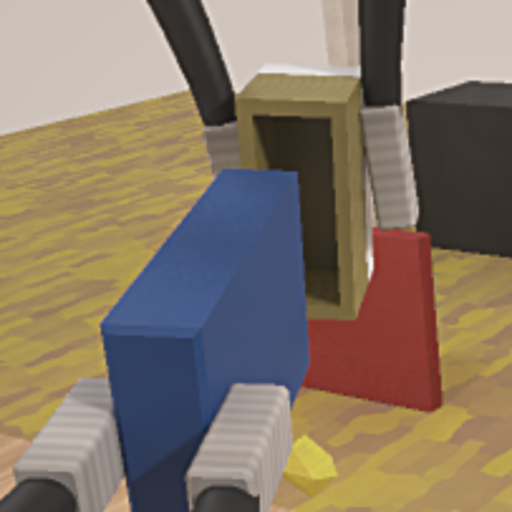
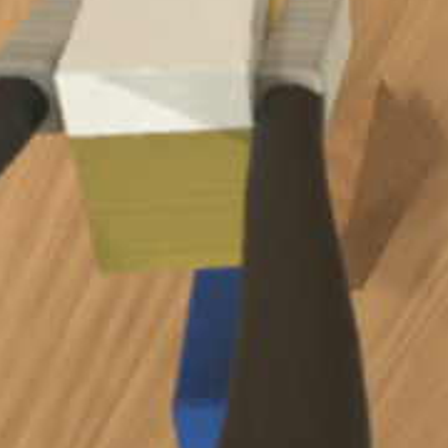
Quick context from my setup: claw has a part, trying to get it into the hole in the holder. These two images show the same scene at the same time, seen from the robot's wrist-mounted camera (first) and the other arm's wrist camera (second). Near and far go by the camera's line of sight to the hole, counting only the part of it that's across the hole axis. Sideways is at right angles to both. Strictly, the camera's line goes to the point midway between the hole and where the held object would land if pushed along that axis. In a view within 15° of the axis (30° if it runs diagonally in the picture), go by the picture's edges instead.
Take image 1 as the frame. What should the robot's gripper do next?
It's lined up and straight, so push it straight in.
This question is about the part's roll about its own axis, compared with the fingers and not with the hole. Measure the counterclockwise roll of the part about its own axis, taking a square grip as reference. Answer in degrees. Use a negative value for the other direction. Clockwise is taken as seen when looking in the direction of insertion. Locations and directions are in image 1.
0.0
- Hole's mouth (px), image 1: (298, 214)
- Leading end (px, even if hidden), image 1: (269, 268)
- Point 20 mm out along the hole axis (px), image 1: (275, 256)
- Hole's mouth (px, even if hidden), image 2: (203, 167)
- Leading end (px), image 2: (226, 315)
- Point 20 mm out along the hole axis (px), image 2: (222, 290)
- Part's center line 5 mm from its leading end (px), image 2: (230, 343)
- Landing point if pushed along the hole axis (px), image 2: (203, 166)
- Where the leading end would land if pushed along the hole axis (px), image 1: (297, 215)
